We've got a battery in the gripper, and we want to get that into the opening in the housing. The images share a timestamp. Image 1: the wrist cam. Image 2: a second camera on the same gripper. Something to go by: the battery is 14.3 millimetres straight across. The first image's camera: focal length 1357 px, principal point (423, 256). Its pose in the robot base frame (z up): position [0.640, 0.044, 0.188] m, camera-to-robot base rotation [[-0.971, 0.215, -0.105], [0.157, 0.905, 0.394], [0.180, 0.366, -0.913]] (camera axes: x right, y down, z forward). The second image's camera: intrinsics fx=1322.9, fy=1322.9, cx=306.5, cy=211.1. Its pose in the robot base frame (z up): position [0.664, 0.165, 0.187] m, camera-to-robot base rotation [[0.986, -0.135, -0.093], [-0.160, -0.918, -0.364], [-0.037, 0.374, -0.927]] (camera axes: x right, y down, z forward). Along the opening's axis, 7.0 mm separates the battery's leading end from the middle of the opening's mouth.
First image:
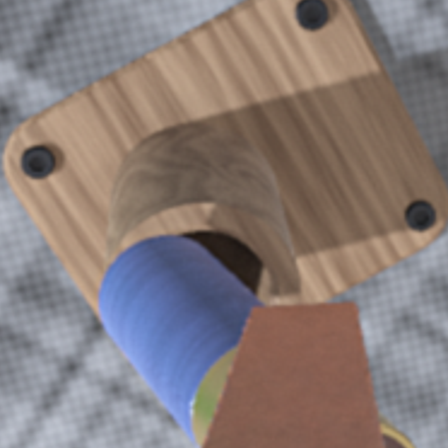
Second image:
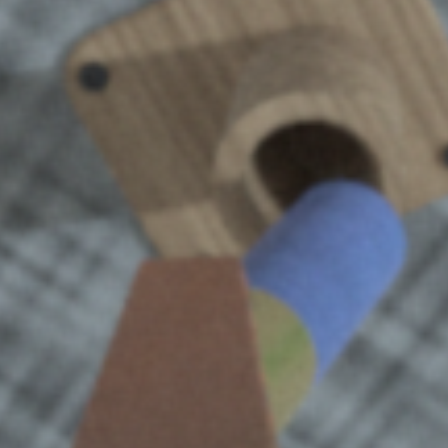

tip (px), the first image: (159, 293)
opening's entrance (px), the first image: (203, 297)
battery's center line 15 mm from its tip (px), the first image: (205, 343)
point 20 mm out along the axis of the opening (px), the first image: (209, 371)
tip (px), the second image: (348, 237)
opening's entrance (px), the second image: (309, 185)
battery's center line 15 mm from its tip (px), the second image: (304, 288)
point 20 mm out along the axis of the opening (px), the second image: (302, 251)
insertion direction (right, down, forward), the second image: [0.04, -0.37, 0.93]
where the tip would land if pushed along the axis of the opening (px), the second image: (348, 215)
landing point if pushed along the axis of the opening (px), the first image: (159, 270)
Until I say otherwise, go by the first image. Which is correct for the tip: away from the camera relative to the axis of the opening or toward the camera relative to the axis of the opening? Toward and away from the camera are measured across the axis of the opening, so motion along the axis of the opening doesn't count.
toward
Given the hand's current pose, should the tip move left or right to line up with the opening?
right
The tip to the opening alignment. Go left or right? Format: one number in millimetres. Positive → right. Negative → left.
+5.0
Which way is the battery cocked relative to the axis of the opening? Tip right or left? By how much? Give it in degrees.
18° left
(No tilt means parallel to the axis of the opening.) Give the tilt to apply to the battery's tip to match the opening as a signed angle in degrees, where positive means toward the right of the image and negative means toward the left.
+18°
